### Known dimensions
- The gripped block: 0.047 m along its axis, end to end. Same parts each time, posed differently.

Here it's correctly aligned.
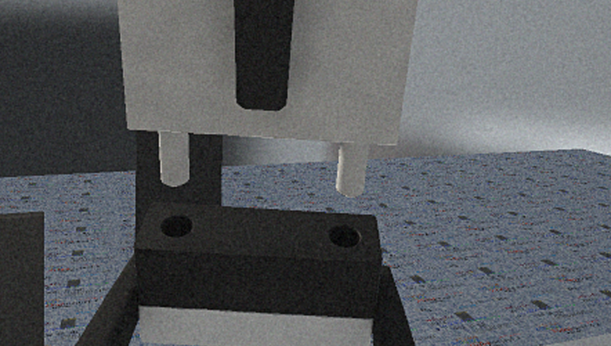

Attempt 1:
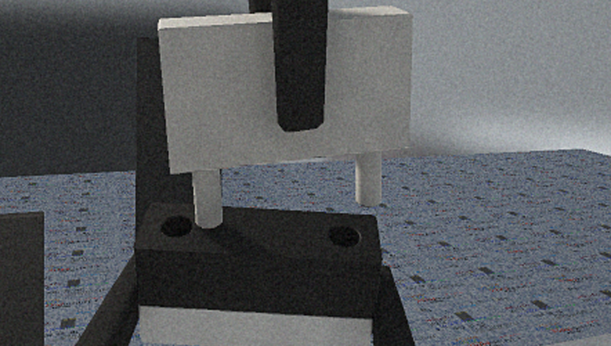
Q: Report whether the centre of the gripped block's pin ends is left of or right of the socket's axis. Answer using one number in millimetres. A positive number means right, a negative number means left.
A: 6.8
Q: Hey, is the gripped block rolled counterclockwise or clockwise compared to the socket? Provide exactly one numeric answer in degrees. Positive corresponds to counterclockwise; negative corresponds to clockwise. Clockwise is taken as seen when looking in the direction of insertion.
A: 14
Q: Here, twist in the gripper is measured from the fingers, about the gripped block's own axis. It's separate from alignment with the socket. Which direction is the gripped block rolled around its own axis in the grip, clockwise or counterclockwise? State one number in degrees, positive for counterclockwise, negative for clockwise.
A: -5
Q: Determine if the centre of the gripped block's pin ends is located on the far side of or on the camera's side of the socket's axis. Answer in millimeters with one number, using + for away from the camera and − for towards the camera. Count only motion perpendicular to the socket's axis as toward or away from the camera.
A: 5.2
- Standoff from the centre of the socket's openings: 1.3 mm

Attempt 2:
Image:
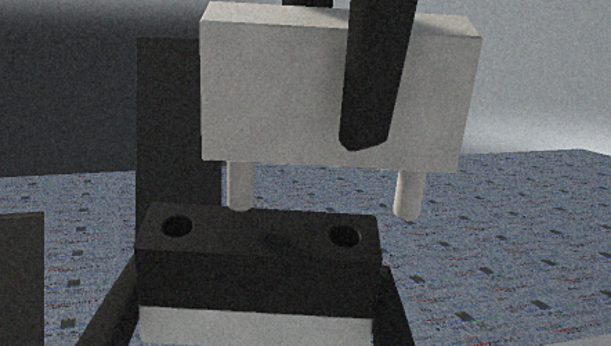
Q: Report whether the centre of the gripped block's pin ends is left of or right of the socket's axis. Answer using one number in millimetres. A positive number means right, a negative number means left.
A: 14.0
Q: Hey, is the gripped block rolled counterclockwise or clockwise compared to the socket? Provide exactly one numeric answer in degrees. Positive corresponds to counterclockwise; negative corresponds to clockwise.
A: 1
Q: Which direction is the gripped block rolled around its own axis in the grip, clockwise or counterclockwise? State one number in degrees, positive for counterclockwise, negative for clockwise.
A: -29
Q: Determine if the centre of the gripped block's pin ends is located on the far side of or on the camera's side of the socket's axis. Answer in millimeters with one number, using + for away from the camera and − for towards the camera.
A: 3.5
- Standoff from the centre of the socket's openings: 4.4 mm

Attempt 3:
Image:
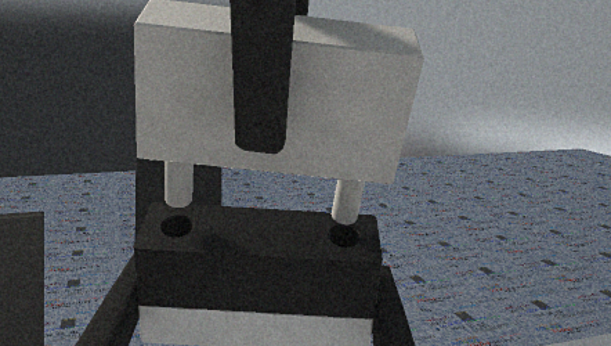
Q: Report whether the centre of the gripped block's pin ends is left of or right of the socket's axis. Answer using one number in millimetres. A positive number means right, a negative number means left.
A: 0.0
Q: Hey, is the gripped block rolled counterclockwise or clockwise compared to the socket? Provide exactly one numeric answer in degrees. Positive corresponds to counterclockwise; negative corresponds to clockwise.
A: 1
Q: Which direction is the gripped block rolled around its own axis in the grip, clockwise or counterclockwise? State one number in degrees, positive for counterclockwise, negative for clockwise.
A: 8
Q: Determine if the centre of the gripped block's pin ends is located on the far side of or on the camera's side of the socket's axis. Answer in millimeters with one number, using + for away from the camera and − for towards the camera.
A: 3.2
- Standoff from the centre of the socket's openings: 3.7 mm

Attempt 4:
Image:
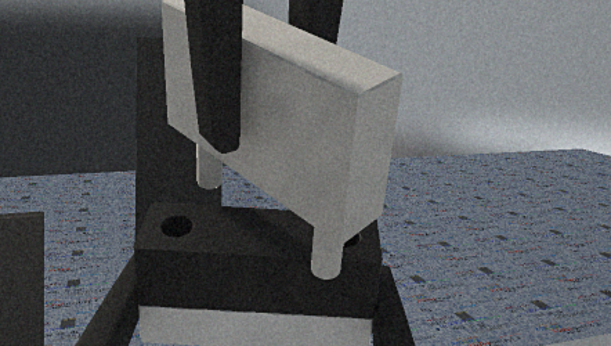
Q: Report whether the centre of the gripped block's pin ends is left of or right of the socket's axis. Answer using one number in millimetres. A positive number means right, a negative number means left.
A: 0.3
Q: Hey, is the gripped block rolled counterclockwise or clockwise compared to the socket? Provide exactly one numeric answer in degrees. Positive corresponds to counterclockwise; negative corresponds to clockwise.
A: -43
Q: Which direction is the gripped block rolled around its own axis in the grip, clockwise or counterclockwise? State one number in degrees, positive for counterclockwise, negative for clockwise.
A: 12
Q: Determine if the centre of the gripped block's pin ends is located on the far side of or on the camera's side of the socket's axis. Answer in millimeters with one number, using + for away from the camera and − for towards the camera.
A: -0.4
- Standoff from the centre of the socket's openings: 2.6 mm
